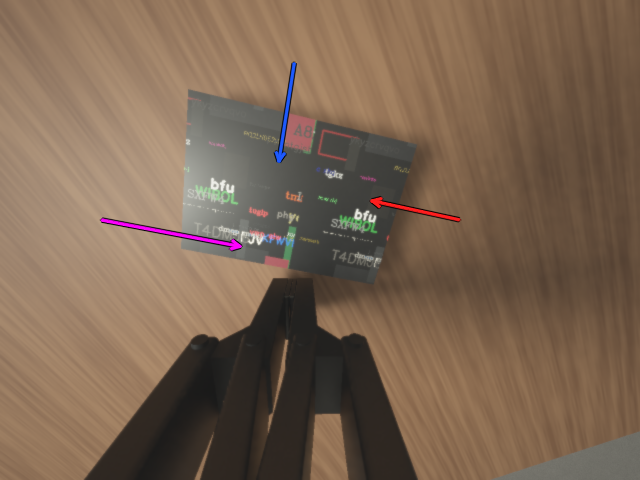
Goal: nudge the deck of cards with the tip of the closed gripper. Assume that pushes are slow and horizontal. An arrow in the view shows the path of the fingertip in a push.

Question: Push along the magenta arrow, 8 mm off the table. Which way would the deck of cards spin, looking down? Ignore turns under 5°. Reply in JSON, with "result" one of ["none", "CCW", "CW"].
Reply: {"result": "CCW"}
